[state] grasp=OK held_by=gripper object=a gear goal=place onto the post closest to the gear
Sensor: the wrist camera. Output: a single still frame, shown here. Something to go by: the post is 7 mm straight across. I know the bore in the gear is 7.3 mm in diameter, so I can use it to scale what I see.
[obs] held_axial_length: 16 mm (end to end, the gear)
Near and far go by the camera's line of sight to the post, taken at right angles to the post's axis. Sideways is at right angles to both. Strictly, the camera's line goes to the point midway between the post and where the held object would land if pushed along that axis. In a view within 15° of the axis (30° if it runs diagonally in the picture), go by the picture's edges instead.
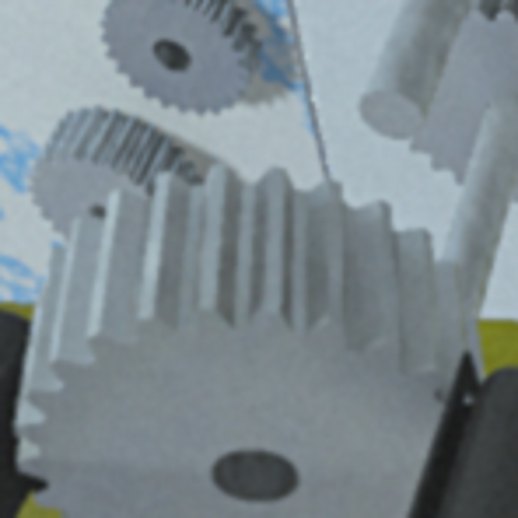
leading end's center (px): (257, 333)
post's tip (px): (391, 115)
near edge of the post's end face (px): (400, 94)
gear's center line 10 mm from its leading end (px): (255, 422)
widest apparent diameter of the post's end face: 68 px
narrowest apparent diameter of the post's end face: 45 px
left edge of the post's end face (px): (360, 102)
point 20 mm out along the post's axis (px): (335, 266)

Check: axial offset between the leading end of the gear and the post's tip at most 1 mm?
no
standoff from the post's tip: 30.3 mm
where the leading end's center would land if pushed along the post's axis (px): (352, 96)

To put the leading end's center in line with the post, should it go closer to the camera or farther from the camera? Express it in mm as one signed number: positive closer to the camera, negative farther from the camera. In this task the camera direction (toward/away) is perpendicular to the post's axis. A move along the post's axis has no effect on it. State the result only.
-0.4

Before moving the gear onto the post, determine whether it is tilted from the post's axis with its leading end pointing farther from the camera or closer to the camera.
farther

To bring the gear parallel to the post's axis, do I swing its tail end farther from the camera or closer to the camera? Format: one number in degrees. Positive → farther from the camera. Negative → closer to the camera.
12.5

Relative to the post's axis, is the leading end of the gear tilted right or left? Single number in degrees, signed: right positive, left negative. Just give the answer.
-14.2
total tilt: 18.8 degrees
